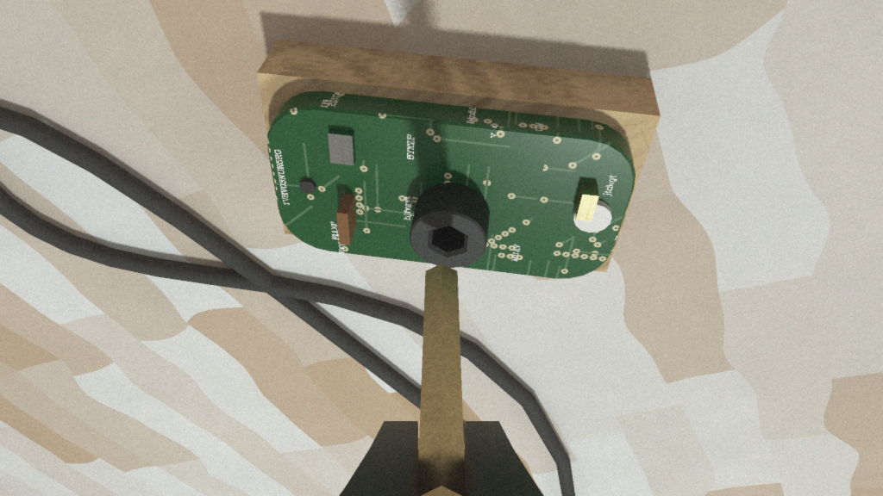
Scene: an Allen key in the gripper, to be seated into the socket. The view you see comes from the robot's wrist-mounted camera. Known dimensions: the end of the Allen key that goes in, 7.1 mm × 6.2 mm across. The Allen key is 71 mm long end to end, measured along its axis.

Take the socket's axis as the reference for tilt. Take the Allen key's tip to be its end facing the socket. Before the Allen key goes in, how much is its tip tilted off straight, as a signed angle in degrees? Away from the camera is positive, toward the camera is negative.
+12°
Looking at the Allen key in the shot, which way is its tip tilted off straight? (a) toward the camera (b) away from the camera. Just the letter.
b
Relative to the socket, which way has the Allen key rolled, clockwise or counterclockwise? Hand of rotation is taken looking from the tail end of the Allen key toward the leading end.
counterclockwise
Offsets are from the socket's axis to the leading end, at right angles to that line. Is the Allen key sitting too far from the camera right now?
No
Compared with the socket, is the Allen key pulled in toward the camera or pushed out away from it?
Pulled in
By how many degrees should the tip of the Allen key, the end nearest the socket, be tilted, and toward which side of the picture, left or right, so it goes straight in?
5° to the right
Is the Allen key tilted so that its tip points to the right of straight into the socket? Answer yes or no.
no
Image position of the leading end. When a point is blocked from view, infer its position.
(441, 277)
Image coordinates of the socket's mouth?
(447, 241)
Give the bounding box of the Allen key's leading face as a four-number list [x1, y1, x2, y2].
[427, 265, 455, 289]
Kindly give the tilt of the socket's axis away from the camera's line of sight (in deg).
44
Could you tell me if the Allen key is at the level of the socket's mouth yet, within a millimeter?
no
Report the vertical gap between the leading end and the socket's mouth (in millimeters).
12
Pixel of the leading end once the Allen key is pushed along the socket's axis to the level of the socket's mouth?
(448, 236)
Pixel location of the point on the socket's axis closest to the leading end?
(441, 282)
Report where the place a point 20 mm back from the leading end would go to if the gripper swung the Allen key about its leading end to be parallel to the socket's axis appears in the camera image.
(427, 361)
